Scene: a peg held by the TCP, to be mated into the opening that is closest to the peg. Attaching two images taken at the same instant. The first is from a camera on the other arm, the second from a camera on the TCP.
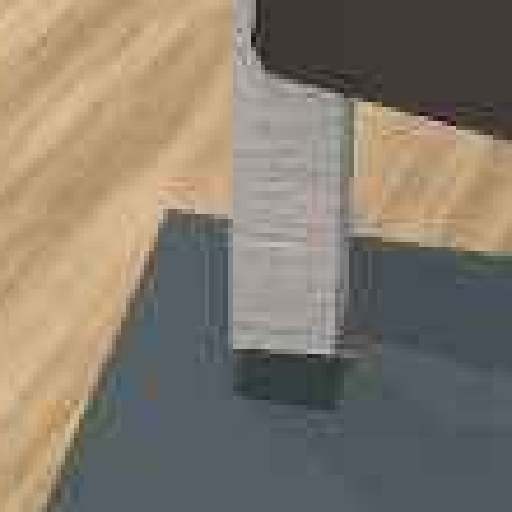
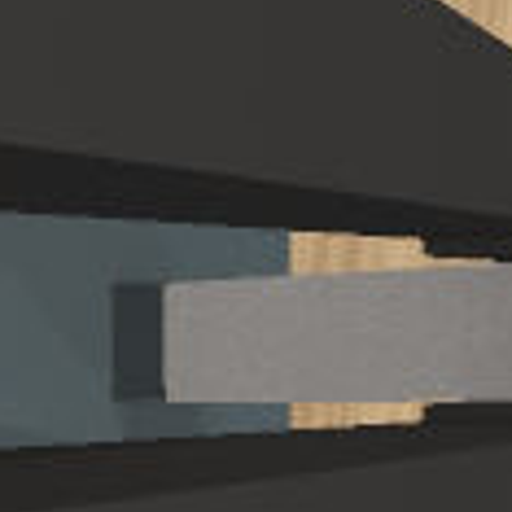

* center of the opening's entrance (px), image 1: [290, 374]
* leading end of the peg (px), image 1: [289, 324]
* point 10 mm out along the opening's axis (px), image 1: [299, 293]
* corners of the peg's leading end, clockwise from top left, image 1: [246, 293], [347, 301], [333, 355], [229, 347]
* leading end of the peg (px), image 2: [202, 343]
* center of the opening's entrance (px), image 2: [156, 342]
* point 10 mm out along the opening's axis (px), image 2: [224, 342]
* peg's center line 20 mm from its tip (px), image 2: [363, 337]
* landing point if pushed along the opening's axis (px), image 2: [161, 342]
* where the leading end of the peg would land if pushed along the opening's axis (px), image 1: [284, 372]
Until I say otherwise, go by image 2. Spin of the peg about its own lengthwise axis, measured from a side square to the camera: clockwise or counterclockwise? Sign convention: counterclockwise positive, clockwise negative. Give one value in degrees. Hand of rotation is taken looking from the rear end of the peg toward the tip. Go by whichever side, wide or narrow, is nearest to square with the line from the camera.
-1
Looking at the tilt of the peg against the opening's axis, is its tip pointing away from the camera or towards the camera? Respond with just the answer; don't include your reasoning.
towards
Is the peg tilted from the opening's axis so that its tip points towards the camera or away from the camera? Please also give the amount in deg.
4° towards
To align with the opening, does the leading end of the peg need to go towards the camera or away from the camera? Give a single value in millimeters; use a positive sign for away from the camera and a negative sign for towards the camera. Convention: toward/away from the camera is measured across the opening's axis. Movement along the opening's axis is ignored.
-0.7
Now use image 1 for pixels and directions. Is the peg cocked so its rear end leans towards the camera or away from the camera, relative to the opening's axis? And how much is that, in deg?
1° towards
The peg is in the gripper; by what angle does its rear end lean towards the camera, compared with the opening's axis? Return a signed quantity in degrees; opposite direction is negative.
+1
